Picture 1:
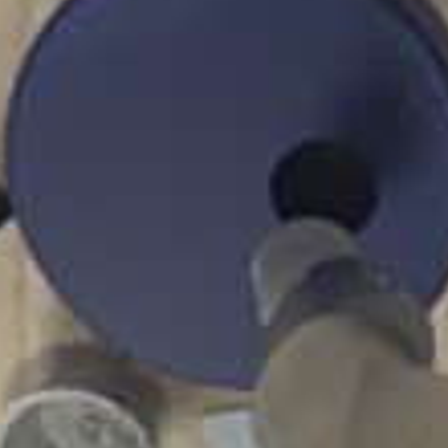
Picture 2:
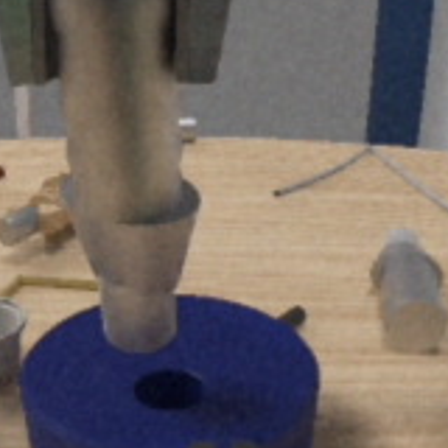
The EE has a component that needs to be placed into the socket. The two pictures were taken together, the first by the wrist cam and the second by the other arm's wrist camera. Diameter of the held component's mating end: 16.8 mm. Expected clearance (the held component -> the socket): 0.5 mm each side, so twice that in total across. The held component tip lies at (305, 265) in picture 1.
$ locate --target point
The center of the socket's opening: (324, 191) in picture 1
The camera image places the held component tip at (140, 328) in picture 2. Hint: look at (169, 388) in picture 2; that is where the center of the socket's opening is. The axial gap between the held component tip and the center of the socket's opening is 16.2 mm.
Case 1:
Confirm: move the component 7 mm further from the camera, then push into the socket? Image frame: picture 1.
Not yet. That move goes the wrong way. Swing the component's back end 14.6° to the left, pivoting on its tip. Shift the component 7 mm nearer to the camera. Then guide it straight in.
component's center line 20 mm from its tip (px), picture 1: (324, 325)
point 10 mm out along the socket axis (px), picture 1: (317, 213)
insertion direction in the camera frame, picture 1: [0.07, -0.43, 0.90]
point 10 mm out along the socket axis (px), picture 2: (169, 353)
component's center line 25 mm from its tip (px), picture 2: (132, 241)
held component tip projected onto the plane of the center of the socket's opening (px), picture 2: (143, 386)
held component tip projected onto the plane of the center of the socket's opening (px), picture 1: (316, 227)
